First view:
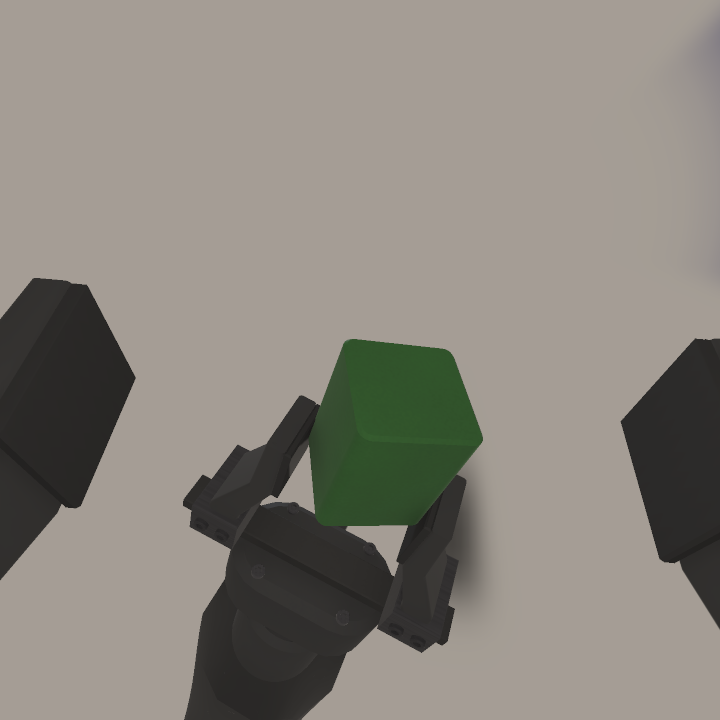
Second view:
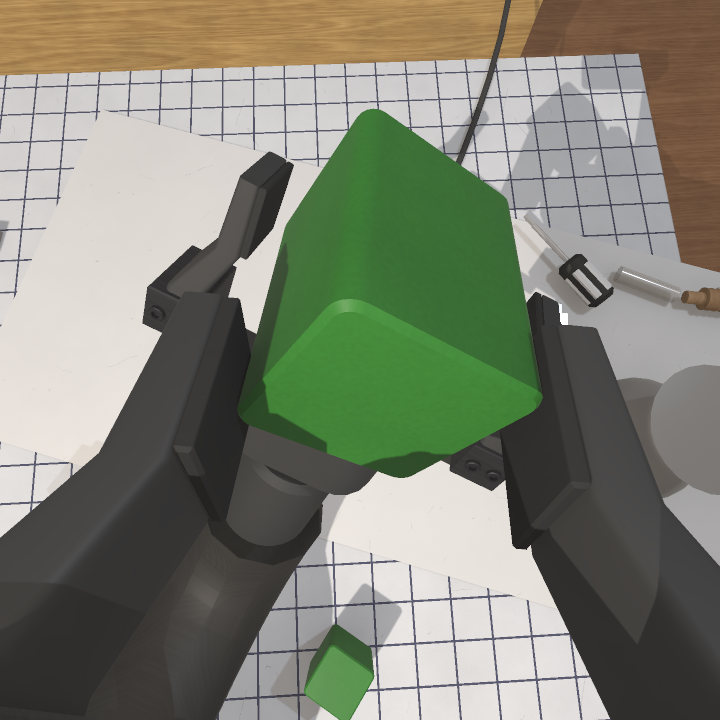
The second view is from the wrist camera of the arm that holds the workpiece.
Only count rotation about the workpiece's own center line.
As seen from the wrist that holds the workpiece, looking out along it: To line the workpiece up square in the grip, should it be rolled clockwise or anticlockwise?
anticlockwise

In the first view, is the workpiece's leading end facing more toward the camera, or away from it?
toward
